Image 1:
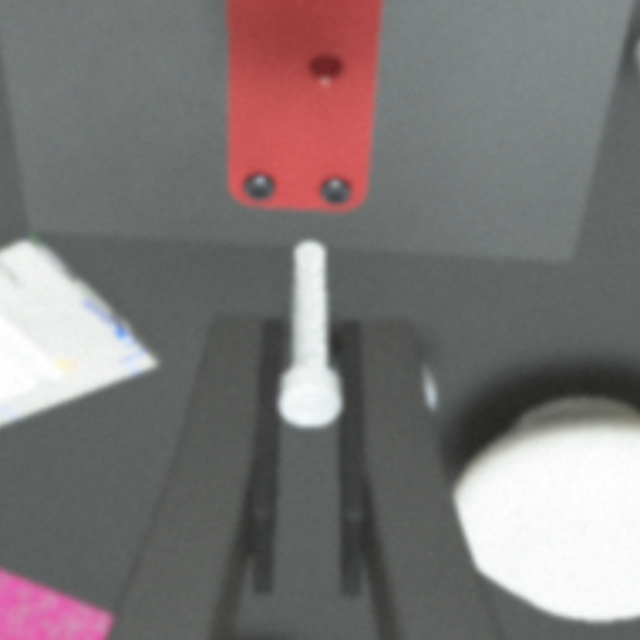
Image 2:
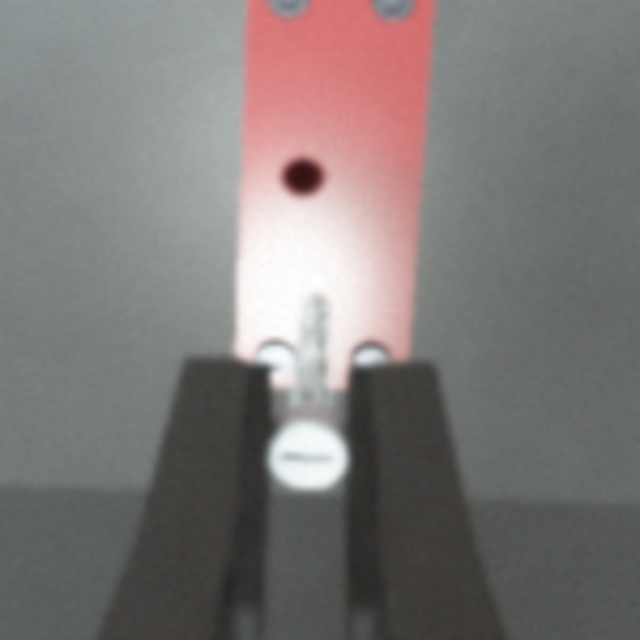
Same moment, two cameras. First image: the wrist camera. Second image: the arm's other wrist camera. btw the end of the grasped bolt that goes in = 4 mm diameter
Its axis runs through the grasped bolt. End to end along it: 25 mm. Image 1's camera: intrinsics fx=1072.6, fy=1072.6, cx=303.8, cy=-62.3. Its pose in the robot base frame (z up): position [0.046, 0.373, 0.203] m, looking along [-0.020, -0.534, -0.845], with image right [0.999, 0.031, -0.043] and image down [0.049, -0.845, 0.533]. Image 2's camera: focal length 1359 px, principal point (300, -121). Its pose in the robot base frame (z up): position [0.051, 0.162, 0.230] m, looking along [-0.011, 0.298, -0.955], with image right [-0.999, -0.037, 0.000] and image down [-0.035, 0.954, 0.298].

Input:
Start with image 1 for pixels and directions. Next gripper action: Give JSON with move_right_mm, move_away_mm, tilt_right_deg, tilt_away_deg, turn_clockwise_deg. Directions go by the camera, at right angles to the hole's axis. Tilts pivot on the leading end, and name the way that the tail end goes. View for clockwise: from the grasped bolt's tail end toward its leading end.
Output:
{"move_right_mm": 1.2, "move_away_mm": -4.1, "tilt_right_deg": -2, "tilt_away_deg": 0, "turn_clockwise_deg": 0}
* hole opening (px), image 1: (325, 69)
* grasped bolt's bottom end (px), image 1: (309, 251)
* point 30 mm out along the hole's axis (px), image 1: (320, 202)
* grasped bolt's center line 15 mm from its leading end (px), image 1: (310, 341)
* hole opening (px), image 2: (303, 177)
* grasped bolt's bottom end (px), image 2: (315, 304)
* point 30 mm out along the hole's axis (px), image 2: (303, 306)
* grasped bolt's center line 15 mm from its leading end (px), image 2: (311, 392)
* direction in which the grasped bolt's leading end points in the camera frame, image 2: [0.04, -0.30, 0.95]
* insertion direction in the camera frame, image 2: [0.00, -0.30, 0.95]
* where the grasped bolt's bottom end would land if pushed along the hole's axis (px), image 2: (312, 151)
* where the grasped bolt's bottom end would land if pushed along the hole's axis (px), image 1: (317, 88)
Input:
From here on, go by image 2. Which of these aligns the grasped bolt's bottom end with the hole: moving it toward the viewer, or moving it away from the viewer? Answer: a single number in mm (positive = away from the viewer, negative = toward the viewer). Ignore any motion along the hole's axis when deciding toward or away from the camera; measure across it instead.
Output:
4.1
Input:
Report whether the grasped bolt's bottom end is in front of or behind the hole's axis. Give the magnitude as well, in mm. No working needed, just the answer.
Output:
4.1 mm in front
